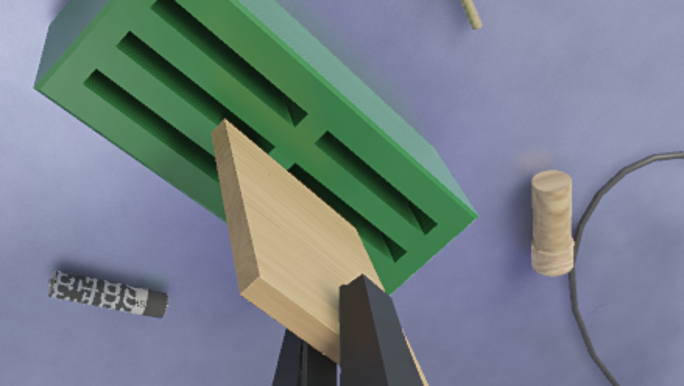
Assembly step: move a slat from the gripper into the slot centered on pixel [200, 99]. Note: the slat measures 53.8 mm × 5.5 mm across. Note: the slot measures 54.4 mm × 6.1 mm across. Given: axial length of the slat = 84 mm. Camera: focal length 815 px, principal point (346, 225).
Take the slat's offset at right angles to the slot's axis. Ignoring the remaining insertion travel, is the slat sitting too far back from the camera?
Yes.
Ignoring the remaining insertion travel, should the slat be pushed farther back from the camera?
No.
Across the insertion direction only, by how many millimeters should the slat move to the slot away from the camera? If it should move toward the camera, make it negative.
-26 mm
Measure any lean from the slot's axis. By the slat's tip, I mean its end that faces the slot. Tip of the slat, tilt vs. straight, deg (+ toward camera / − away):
-5°
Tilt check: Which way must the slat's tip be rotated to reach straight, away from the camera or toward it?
The tip must be rotated 5° toward the camera.
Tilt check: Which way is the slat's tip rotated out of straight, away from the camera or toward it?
The tip is rotated 5° away from the camera.
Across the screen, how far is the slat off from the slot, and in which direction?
19 mm to the right
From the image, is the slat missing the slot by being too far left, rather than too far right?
No
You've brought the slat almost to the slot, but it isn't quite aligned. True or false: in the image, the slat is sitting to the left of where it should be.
False
